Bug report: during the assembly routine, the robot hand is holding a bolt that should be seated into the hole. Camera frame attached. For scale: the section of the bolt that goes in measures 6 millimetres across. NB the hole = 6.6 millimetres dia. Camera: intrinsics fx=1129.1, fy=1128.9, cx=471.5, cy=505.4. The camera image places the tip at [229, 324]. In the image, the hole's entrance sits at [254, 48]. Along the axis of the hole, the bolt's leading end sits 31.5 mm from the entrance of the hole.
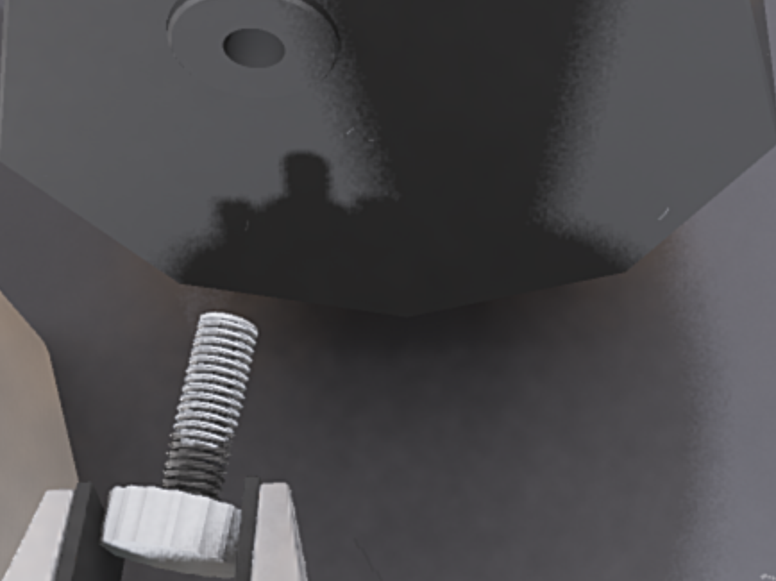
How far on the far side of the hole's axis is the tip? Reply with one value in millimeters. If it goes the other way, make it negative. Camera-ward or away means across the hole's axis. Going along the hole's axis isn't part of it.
1.0

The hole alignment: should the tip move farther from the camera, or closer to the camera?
closer

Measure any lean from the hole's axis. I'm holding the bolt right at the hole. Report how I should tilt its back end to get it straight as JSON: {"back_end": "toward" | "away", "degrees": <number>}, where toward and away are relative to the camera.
{"back_end": "toward", "degrees": 3}

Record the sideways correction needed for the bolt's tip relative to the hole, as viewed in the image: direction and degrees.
Left, 11°

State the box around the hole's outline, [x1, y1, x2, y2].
[222, 28, 285, 68]

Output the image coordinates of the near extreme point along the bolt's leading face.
[228, 313]

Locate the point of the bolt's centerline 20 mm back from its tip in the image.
[184, 516]

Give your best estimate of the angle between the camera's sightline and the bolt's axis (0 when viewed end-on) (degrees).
69°

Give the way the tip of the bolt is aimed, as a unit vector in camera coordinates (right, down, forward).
[0.16, -0.96, 0.24]

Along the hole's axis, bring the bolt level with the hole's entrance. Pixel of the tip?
[234, 53]

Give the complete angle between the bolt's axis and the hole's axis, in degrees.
11°
